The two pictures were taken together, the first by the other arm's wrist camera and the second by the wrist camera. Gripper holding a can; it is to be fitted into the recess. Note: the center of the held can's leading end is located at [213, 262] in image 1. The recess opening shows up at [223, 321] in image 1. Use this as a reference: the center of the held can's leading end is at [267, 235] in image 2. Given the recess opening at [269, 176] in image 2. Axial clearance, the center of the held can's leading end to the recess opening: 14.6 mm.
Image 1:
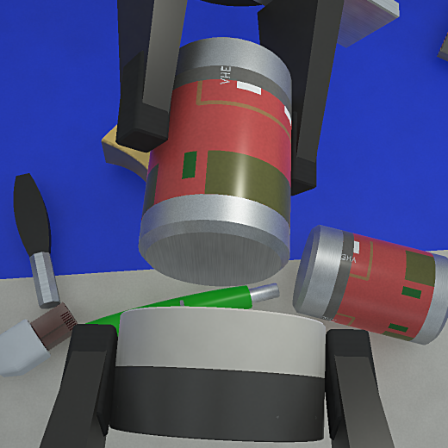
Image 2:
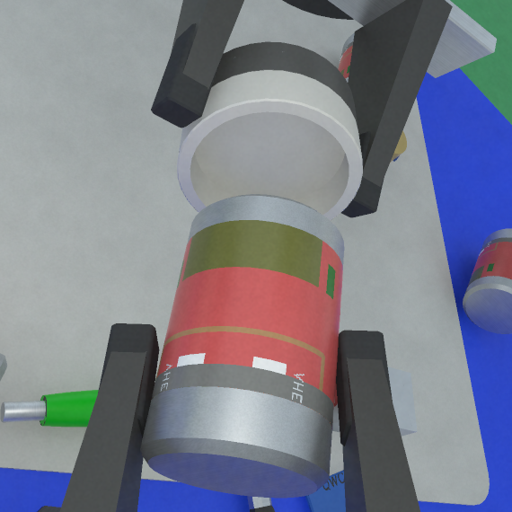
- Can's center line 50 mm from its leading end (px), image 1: [225, 96]
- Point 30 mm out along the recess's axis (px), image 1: [230, 196]
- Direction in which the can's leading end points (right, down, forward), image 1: [-0.05, 0.90, -0.43]
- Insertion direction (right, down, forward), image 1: [-0.05, 0.97, -0.25]
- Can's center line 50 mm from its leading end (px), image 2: [236, 447]
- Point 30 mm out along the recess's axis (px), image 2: [268, 271]
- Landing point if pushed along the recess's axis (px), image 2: [268, 193]
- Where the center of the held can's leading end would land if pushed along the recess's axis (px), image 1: [209, 322]
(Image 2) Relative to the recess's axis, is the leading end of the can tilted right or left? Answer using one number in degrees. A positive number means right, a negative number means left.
6.5
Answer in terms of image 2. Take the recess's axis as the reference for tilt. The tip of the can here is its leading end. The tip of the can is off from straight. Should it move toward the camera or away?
away
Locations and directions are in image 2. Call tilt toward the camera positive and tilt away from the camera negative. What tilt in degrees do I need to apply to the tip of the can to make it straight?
-8.7°
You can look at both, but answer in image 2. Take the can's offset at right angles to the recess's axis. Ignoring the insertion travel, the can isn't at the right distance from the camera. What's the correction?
Bring it closer to the camera.
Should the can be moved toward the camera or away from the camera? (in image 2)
toward the camera
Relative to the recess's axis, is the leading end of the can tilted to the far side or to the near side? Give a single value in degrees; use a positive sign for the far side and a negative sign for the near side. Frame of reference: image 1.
-10.9
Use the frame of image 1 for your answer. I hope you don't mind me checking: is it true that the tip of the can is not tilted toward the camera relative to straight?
No
